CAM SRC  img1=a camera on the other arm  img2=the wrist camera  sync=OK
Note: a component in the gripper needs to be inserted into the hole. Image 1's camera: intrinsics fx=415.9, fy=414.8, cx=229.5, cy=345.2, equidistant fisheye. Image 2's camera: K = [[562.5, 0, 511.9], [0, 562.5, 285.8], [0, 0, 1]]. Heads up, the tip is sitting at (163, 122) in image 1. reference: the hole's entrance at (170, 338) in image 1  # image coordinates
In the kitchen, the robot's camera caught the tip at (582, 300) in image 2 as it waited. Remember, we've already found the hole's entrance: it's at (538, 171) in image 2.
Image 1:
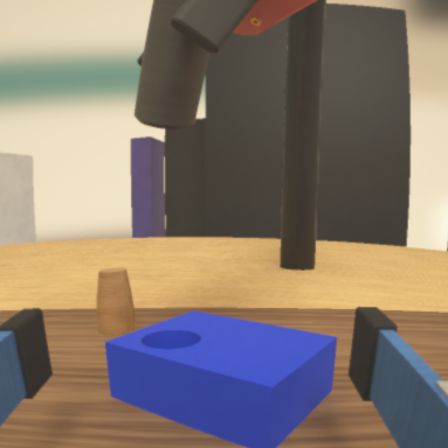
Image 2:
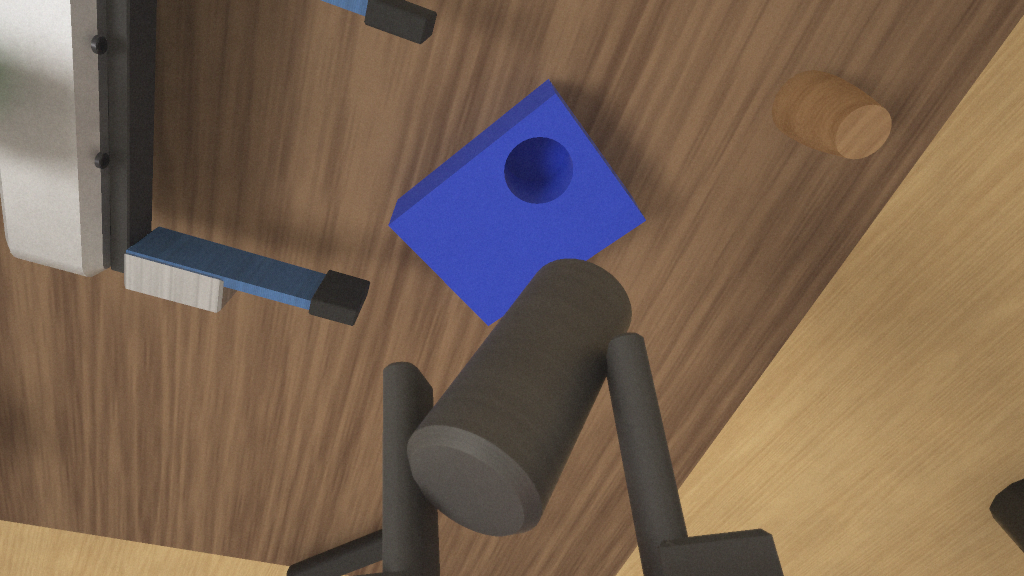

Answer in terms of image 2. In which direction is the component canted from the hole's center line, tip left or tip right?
right
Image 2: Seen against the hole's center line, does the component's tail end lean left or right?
left
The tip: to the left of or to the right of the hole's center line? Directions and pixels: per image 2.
right
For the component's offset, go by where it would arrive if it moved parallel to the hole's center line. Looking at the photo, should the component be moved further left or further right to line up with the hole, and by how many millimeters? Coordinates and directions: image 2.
Further left, 2.8 mm
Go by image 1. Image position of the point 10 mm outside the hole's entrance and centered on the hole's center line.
(169, 315)
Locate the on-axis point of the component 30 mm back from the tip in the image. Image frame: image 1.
(177, 48)
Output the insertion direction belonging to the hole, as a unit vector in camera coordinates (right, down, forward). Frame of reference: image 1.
[0.00, 0.94, 0.33]
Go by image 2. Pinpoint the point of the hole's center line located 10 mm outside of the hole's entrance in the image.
(541, 181)
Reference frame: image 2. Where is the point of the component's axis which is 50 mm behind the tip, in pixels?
(477, 473)
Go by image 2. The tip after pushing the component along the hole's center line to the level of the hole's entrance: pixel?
(546, 169)
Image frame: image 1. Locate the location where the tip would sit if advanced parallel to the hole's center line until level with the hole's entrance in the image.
(168, 337)
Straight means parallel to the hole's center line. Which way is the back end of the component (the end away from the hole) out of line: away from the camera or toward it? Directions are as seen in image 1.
Toward it
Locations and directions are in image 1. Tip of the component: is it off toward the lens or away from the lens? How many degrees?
Away from the lens, 26°
